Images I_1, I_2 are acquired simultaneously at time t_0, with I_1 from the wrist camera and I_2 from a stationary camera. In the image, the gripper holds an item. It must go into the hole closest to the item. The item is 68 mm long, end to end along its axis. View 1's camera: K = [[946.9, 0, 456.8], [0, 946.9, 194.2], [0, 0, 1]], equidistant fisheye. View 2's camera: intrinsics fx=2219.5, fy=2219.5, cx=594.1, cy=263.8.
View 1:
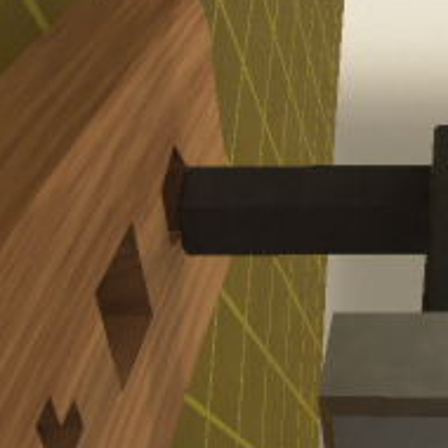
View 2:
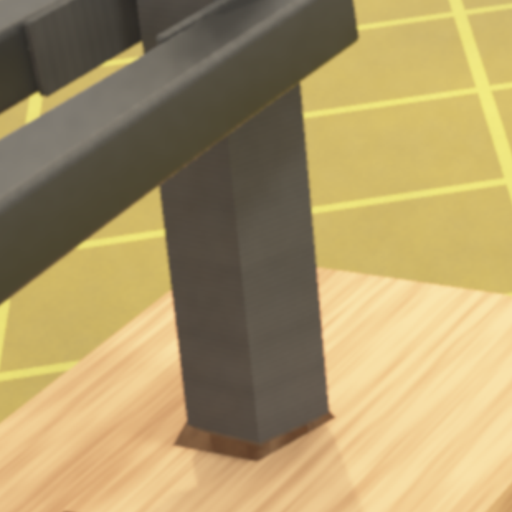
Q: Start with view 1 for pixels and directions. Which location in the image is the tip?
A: [185, 212]
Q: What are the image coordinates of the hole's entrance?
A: [177, 197]
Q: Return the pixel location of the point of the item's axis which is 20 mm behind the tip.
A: [300, 211]
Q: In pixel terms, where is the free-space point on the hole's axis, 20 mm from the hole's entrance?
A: [291, 197]
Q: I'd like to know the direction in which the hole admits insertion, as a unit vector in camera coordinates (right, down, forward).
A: [-1.00, 0.00, 0.00]
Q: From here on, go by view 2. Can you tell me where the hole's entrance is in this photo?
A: [253, 418]
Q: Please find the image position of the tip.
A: [259, 416]
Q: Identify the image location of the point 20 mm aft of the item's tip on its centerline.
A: [241, 245]
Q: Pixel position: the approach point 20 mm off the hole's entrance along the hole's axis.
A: [222, 253]
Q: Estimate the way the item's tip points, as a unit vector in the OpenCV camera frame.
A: [0.03, 0.91, 0.41]
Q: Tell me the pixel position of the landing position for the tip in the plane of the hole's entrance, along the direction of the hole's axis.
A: [261, 428]
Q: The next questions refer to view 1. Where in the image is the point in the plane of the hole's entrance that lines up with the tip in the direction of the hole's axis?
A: [176, 212]
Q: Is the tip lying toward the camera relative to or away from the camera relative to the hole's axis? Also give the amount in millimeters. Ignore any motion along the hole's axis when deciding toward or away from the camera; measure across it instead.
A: 0.2 mm toward
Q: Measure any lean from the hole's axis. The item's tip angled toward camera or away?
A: toward
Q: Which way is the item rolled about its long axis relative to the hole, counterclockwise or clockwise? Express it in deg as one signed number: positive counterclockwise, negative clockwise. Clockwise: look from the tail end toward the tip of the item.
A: -2
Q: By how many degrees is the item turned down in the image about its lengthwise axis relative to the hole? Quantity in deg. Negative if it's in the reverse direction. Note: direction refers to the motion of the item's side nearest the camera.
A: -2
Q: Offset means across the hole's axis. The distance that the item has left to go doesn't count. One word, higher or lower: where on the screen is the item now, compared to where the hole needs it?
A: lower
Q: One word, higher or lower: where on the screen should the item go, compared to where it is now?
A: higher
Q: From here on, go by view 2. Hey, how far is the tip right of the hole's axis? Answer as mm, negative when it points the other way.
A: 0.7
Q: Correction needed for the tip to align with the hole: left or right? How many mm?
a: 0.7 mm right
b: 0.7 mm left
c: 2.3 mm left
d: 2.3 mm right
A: b
